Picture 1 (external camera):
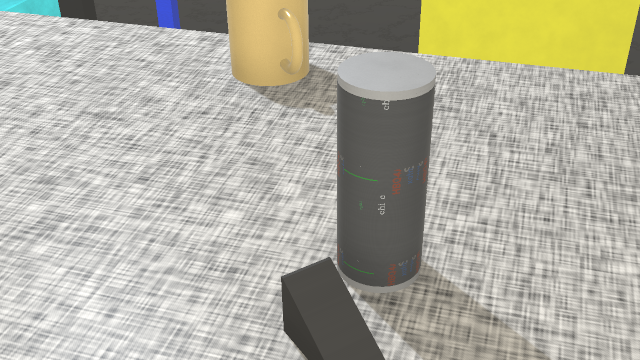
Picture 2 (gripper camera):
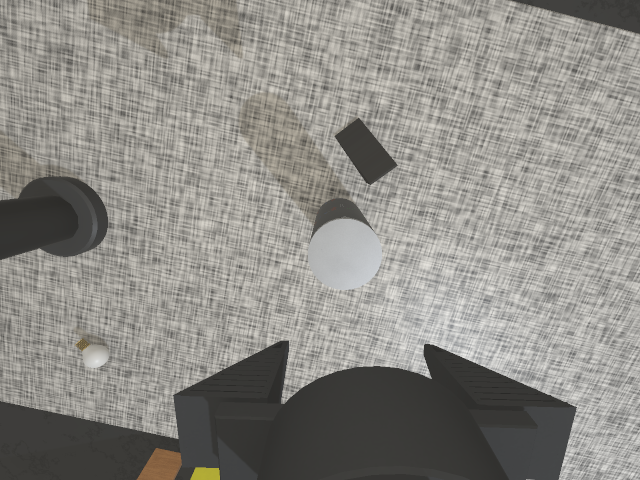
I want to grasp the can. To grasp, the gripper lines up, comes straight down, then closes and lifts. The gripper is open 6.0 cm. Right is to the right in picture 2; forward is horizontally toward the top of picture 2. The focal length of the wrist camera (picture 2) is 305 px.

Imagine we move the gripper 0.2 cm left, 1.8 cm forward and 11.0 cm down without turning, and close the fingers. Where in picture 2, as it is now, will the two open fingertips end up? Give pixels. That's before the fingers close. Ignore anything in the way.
(303, 244) and (380, 246)

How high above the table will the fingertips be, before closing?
11.2 cm

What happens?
It's held firmly, and lifts cleanly.
